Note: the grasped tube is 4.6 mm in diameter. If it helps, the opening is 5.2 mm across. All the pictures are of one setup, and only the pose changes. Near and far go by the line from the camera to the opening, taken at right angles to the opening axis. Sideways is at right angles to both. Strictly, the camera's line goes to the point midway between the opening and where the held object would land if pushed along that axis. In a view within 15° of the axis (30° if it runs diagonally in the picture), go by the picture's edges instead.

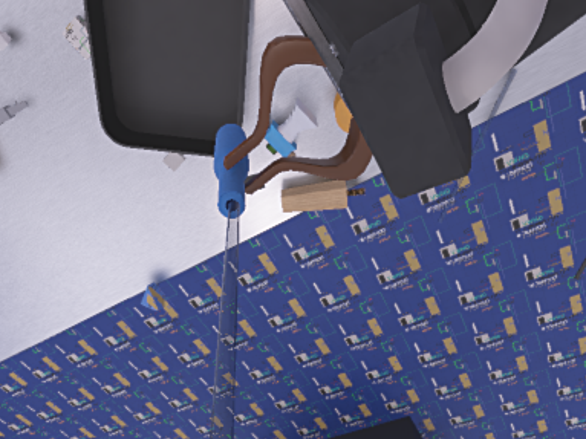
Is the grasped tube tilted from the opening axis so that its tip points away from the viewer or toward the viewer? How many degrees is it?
0°

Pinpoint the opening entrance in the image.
(231, 205)

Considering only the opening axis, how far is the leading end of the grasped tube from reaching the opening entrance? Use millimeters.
3 mm

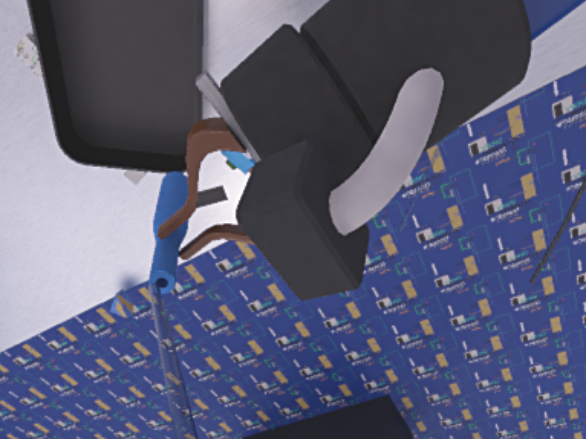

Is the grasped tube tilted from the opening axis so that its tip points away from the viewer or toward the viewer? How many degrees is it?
away, 19°

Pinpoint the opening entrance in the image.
(162, 282)

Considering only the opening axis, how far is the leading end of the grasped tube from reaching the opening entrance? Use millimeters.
3 mm

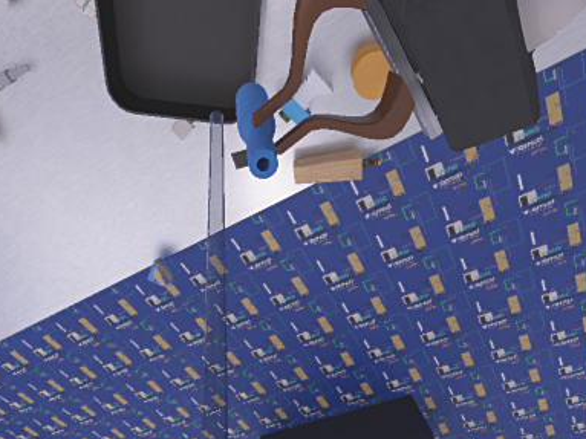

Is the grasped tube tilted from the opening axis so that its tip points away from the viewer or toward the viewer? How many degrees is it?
toward, 12°

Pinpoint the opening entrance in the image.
(263, 164)

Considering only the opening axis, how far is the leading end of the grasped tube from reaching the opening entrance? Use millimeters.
3 mm

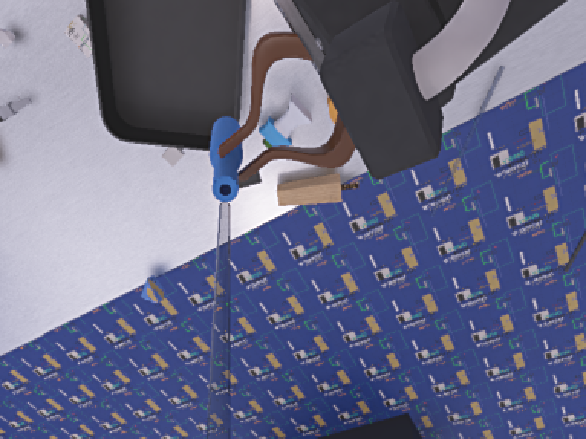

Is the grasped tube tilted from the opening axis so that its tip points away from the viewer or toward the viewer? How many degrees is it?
0°

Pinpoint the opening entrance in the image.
(225, 189)

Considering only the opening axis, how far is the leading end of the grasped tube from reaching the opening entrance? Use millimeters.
21 mm

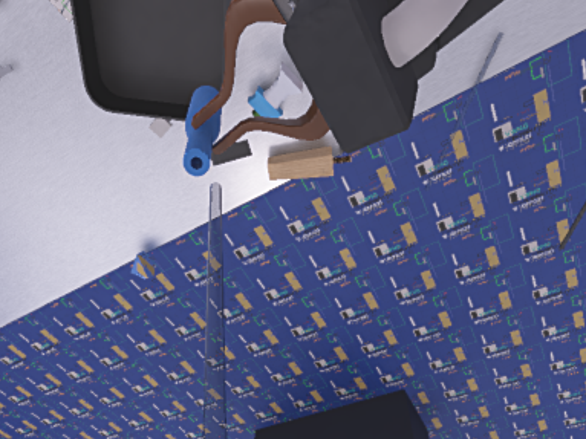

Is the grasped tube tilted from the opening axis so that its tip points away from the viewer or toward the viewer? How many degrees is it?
0°

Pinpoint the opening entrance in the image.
(196, 163)

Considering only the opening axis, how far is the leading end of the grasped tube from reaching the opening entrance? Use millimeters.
21 mm

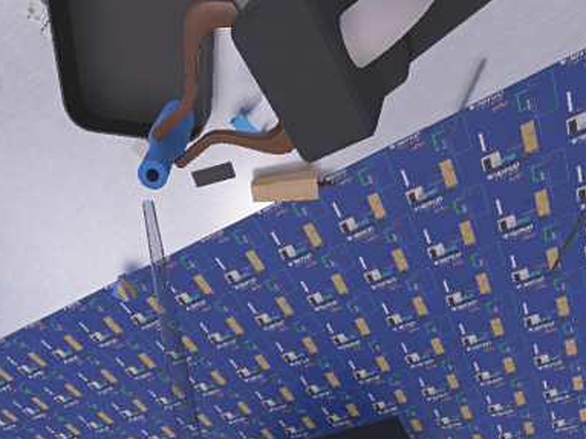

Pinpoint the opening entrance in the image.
(152, 175)

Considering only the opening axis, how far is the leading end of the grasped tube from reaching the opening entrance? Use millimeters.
6 mm

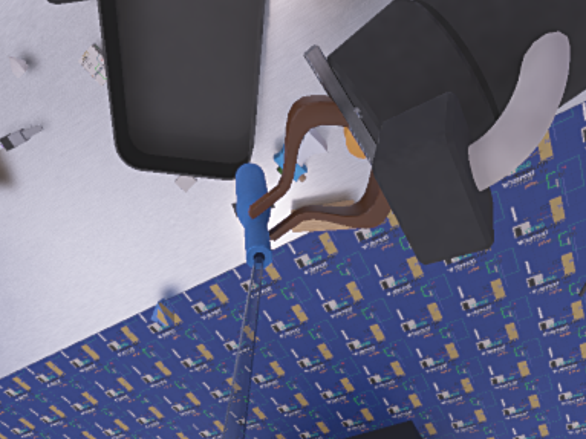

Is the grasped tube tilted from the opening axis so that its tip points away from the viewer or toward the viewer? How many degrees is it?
away, 10°

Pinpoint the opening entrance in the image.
(259, 257)

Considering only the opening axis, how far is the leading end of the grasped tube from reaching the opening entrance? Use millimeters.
1 mm

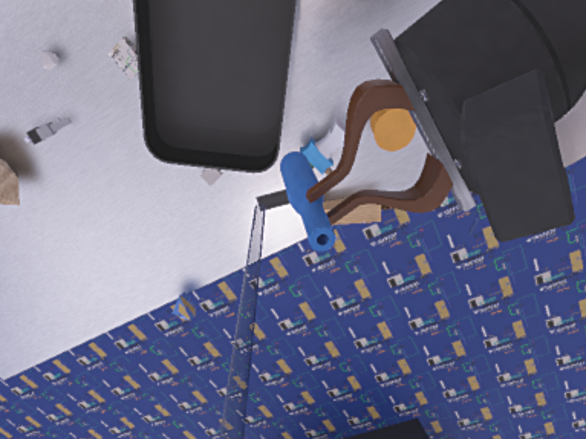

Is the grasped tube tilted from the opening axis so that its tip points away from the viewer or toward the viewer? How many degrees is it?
away, 2°

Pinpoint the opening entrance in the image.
(322, 239)

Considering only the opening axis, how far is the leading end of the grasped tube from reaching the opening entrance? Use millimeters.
4 mm
